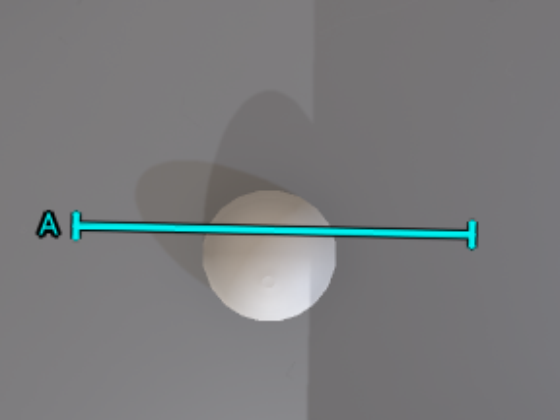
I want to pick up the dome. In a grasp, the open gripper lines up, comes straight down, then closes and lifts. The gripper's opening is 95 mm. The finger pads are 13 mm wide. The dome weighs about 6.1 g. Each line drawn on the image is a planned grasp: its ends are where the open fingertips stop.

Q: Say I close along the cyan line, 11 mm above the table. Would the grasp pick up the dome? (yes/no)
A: no
